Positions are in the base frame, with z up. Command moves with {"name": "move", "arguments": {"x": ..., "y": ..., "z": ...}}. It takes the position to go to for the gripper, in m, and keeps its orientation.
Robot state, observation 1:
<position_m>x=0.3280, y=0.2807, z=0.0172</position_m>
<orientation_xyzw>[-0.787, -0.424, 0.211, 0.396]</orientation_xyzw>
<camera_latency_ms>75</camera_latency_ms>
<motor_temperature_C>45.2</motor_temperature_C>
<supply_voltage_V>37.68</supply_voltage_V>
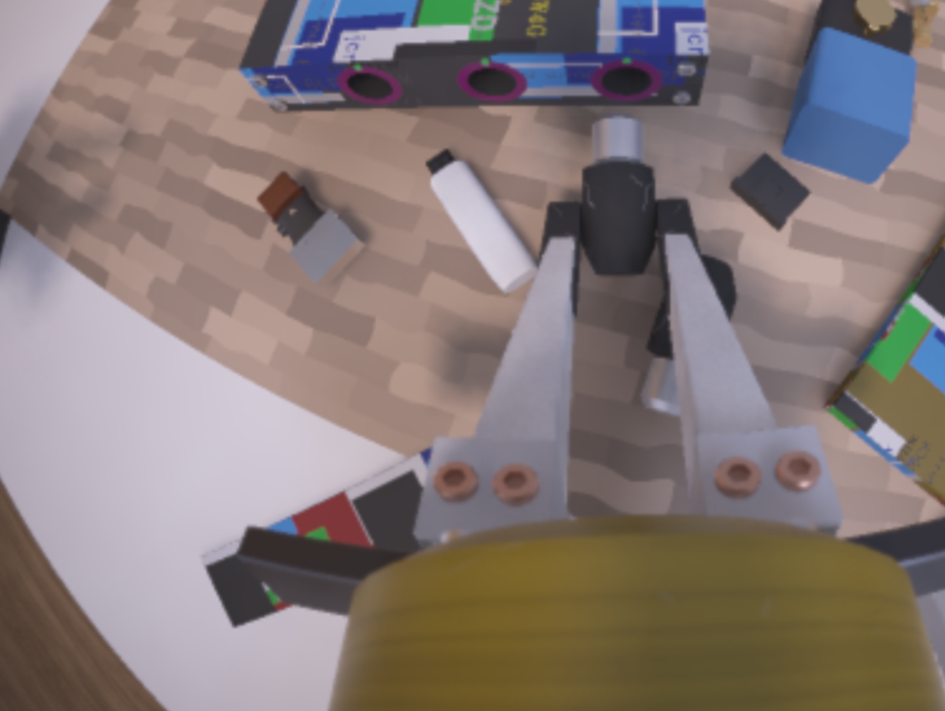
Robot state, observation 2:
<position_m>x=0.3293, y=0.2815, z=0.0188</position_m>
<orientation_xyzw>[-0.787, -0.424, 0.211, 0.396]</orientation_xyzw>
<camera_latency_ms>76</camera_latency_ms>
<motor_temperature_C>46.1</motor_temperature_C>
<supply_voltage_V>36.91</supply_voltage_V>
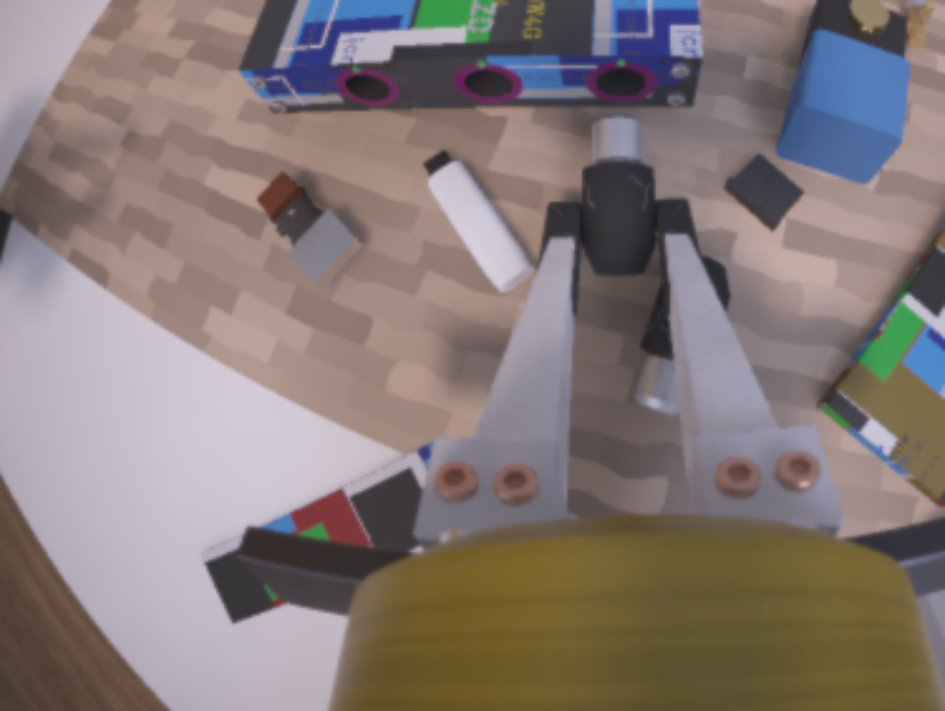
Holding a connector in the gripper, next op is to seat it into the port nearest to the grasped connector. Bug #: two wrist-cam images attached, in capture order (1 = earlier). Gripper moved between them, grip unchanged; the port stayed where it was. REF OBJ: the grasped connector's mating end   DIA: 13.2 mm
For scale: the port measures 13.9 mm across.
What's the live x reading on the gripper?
0.3293

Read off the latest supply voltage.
36.91 V

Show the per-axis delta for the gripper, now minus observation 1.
x=0.0013, y=0.0008, z=0.0016

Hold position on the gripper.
{"name": "move", "arguments": {"x": 0.3293, "y": 0.2815, "z": 0.0188}}
